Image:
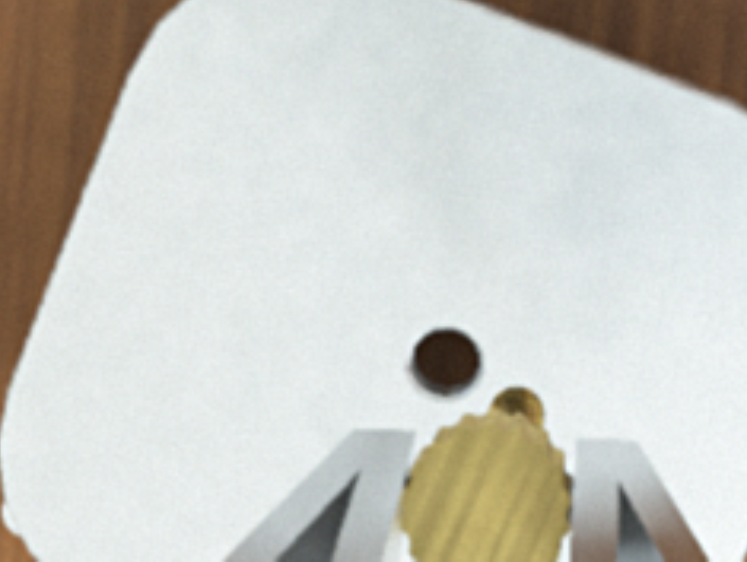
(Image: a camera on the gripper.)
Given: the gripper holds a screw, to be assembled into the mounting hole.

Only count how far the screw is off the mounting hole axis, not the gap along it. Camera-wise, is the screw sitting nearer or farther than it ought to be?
nearer

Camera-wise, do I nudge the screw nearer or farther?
farther

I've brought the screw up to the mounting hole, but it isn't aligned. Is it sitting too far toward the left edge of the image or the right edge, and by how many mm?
The right edge, 7 mm

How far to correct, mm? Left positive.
7 mm

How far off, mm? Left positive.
-7 mm

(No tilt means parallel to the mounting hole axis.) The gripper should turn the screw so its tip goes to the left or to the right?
So the tip goes to the left.

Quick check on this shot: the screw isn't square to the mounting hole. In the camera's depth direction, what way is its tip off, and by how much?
Away from the camera, 9°

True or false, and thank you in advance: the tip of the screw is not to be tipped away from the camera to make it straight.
True

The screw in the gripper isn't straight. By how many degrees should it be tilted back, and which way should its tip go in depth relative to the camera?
9°, tip toward the camera
